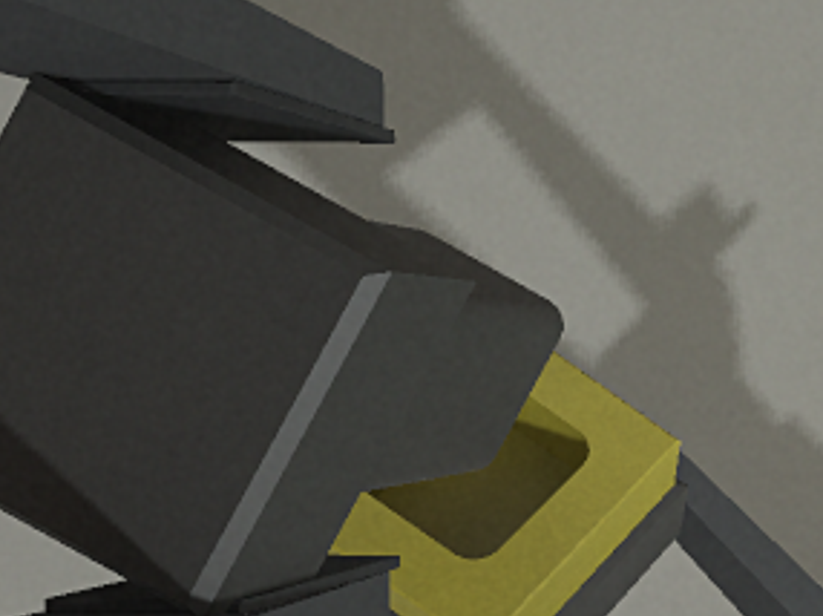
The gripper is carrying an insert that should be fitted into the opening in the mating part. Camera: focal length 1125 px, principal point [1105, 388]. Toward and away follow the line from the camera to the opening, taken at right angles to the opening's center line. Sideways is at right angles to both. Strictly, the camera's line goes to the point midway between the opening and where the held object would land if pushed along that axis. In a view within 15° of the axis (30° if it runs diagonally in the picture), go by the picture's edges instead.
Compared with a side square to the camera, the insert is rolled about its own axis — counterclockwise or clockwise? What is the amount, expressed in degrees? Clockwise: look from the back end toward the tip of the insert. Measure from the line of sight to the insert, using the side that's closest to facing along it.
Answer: Clockwise, 29°
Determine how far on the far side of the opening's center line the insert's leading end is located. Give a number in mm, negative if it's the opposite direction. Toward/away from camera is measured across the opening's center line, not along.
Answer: 0.2
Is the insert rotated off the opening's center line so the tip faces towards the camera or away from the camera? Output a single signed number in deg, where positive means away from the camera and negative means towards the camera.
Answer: 19
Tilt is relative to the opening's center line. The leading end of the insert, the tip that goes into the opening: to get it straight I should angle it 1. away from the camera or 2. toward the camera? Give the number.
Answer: 2
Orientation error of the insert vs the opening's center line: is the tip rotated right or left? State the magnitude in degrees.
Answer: Right, 29°
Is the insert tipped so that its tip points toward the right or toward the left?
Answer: Its tip points toward the right.
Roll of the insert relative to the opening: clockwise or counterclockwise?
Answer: Counterclockwise
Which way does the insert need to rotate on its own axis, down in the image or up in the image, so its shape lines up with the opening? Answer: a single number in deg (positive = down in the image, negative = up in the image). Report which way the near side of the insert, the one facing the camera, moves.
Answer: 6
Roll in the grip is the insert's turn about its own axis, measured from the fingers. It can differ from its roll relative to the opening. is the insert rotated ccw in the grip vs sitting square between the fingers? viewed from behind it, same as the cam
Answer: no
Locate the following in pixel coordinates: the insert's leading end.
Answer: [442, 350]
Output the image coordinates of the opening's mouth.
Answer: [472, 457]
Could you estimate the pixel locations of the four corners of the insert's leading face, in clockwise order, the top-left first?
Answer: [403, 218], [573, 313], [481, 481], [312, 387]
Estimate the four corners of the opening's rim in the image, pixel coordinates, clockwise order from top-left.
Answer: [332, 469], [468, 352], [601, 446], [478, 570]
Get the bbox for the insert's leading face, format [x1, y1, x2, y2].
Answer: [312, 218, 573, 481]
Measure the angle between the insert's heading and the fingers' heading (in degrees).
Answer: 0°
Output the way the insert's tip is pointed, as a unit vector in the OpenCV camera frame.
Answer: [0.00, -0.03, 1.00]
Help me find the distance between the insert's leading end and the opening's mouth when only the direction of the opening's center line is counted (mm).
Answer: 30.3 mm
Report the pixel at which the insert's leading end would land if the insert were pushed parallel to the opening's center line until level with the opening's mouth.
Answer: [471, 456]
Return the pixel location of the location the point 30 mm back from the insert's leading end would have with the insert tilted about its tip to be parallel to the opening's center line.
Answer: [398, 188]
